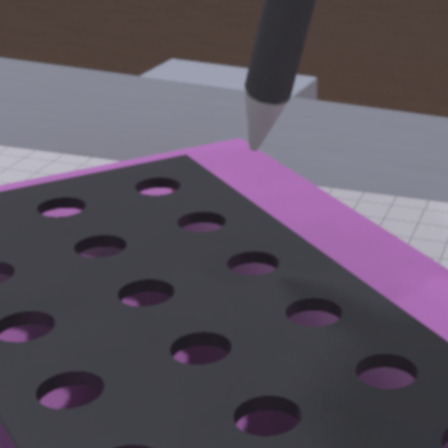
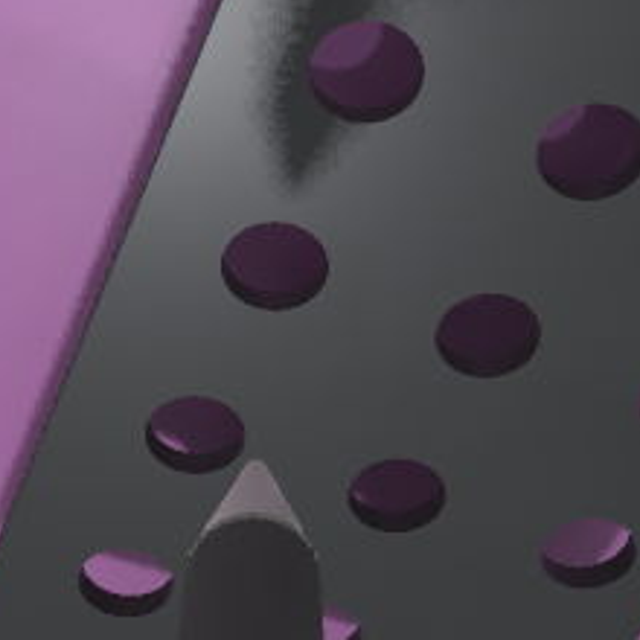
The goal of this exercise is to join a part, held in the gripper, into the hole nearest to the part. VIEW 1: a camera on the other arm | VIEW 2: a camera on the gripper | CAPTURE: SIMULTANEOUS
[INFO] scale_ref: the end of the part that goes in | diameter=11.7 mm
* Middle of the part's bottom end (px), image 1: (253, 148)
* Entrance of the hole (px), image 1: (253, 263)
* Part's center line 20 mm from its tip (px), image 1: (270, 80)
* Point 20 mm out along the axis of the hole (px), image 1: (253, 192)
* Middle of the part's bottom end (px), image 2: (255, 470)
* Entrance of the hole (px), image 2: (274, 267)
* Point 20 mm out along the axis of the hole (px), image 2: (272, 381)
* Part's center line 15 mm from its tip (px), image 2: (253, 564)
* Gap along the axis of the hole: 0.0314 m
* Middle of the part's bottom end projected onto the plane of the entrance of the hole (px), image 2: (262, 274)
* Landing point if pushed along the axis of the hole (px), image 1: (253, 259)

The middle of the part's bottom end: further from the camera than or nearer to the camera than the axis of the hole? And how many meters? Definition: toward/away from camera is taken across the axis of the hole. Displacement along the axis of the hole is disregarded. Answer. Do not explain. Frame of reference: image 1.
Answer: 0.0019 m further

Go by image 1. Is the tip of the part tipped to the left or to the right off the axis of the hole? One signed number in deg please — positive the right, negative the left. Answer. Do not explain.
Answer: -12

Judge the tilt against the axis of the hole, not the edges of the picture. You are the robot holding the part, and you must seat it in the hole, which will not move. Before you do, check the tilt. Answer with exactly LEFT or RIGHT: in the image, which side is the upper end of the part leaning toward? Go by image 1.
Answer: RIGHT

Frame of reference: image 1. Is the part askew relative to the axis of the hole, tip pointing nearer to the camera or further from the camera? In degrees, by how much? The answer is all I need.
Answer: 11° further

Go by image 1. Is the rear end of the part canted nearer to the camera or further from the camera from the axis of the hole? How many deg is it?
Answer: 11° nearer
